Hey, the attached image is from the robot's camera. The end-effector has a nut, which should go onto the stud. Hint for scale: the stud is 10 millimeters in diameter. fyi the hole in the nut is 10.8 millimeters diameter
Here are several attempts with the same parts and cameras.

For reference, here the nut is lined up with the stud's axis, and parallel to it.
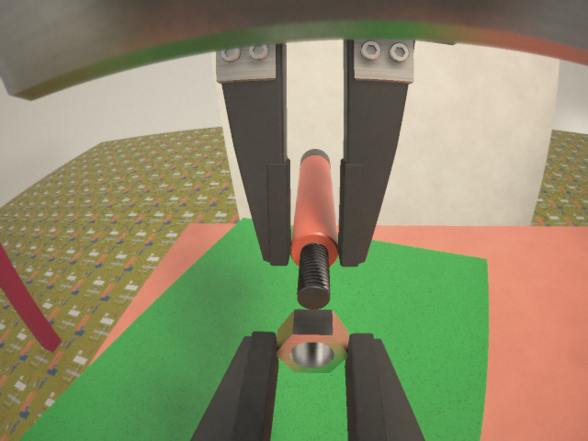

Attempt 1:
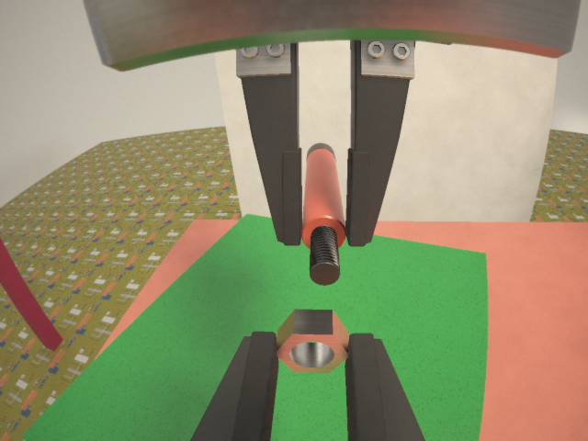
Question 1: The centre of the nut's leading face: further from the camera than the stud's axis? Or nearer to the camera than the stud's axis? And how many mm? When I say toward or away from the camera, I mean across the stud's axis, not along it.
Further, 0.3 mm
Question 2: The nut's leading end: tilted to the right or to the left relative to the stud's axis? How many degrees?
Right, 0.5 degrees
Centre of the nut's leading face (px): [313, 329]

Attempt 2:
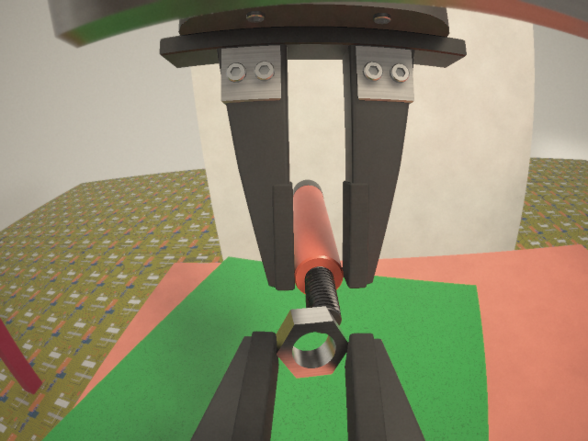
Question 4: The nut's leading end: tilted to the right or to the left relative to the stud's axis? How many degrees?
Left, 7.9 degrees
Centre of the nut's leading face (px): [308, 333]

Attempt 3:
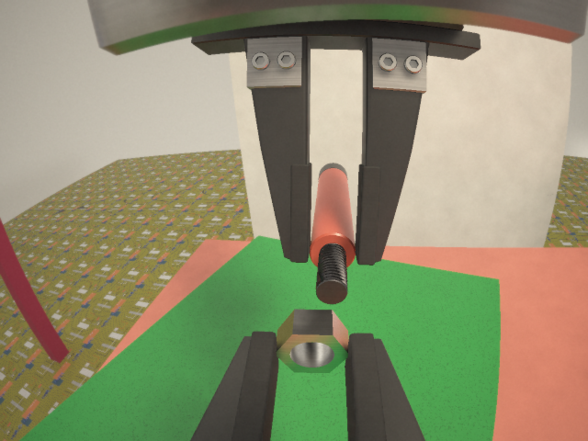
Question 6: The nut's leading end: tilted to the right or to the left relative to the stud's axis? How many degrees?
Left, 2.8 degrees
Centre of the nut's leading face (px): [312, 329]

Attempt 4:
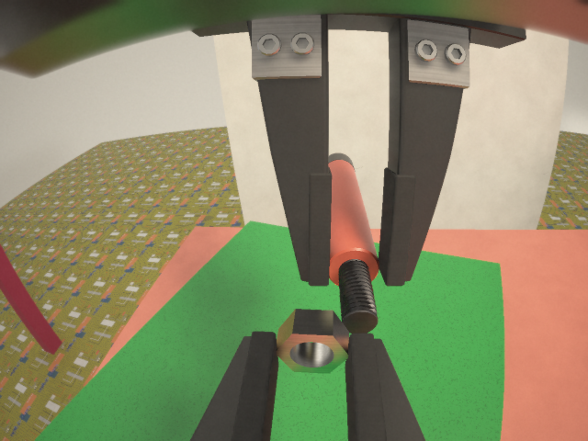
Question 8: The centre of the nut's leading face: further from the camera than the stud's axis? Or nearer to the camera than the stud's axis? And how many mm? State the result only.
Further, 0.2 mm
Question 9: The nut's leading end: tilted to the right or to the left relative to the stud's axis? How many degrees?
Right, 2.2 degrees
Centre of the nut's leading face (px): [313, 329]

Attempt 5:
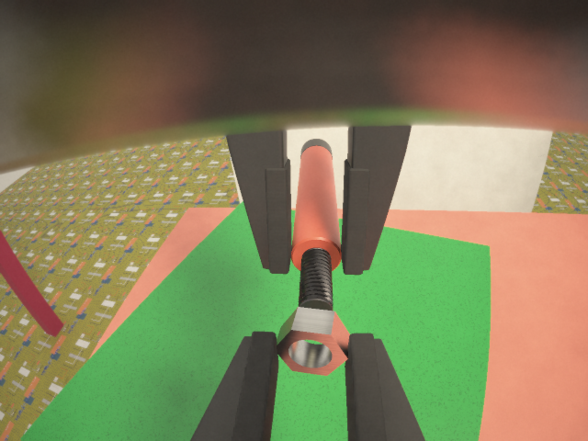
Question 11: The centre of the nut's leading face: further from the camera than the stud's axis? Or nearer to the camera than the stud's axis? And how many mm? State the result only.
Further, 0.1 mm
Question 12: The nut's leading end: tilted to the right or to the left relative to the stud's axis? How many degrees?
Right, 8.0 degrees
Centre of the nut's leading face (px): [315, 330]

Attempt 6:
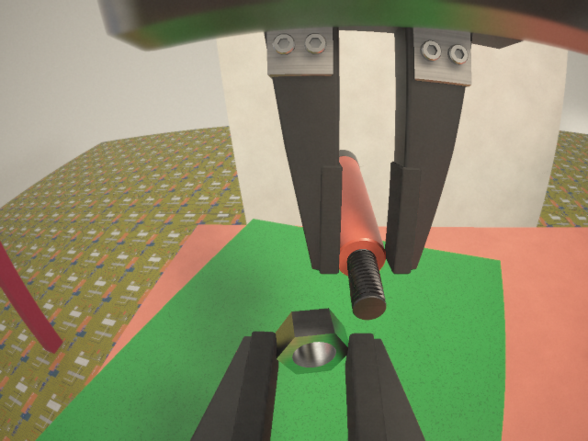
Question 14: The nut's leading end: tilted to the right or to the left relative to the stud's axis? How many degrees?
Left, 9.0 degrees
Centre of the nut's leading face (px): [309, 329]

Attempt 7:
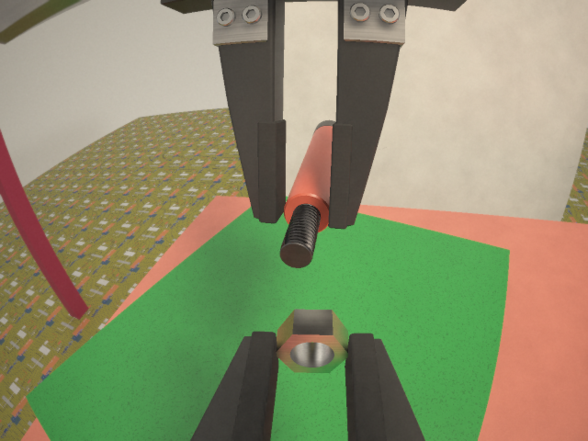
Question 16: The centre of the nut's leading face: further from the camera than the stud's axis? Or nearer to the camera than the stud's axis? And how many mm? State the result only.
Further, 7.5 mm
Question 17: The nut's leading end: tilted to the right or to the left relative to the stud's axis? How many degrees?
Left, 6.4 degrees
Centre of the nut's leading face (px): [312, 329]
